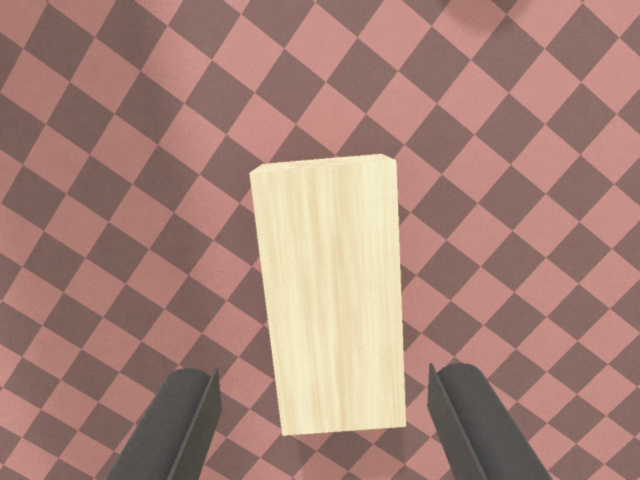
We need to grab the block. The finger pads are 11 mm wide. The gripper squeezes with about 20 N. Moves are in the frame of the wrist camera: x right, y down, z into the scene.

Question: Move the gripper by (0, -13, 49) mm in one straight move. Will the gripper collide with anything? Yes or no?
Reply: Yes

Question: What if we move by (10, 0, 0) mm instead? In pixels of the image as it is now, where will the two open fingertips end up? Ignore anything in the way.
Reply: (265, 388) and (473, 385)

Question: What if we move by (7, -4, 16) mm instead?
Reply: (260, 351) and (438, 348)
